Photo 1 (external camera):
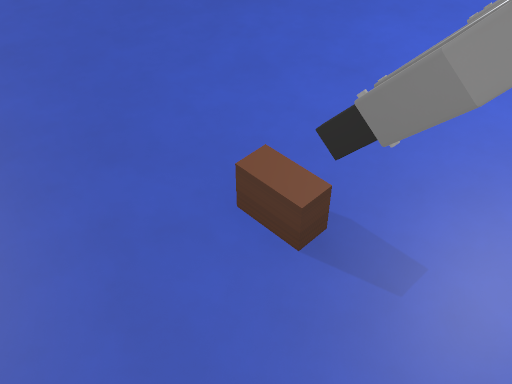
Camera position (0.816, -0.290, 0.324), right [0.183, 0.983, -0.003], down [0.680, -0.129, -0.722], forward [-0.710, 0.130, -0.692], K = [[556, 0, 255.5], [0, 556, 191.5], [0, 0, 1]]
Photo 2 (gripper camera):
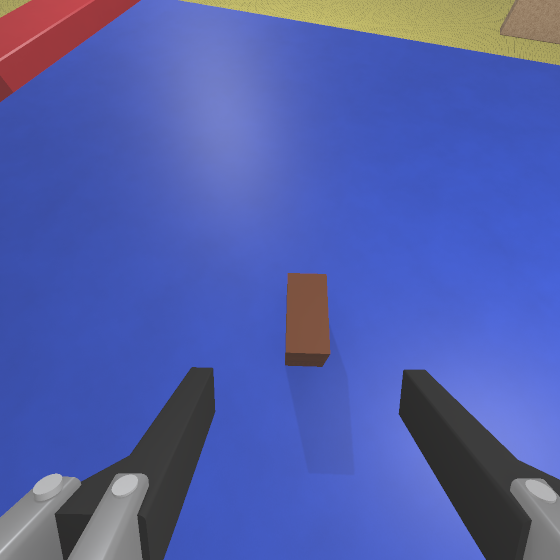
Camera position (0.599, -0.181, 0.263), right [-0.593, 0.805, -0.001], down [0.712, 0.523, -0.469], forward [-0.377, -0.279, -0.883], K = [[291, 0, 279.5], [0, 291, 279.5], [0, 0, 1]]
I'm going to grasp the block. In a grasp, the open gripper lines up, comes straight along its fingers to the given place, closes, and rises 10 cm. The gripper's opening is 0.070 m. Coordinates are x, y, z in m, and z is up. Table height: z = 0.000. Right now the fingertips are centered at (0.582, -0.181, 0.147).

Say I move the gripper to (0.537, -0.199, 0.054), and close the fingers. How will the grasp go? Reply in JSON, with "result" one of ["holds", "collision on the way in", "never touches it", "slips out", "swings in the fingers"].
{"result": "never touches it"}

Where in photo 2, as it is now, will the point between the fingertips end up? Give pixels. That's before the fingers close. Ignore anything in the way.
(310, 340)

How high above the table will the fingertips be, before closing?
0.054 m
